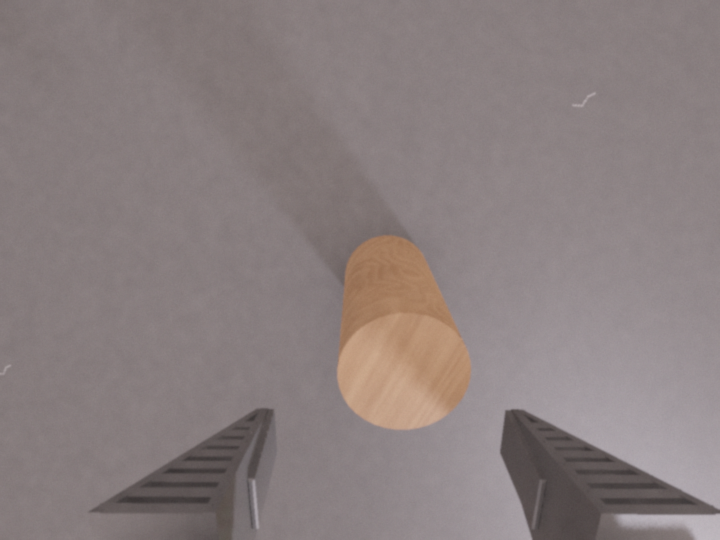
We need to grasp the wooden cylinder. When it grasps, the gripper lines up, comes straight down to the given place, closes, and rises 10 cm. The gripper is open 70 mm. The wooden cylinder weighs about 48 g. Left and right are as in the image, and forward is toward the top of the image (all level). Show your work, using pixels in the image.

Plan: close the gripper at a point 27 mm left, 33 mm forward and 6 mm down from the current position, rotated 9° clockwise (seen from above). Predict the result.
Open fingertips: [182, 308] and [415, 344]
Their height above the table: 63 mm
Way in: a finger hits the wooden cylinder at [434, 349].
Answer: A finger hits the wooden cylinder on the way in.
